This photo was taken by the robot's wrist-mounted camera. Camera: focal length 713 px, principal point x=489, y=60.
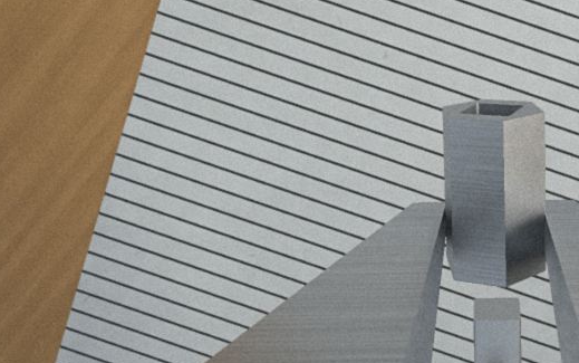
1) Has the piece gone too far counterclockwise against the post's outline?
No
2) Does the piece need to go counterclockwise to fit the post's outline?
Yes
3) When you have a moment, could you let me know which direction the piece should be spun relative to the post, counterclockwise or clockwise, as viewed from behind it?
Counterclockwise
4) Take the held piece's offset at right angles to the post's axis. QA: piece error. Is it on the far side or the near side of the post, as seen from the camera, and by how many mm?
Near side, 4.3 mm
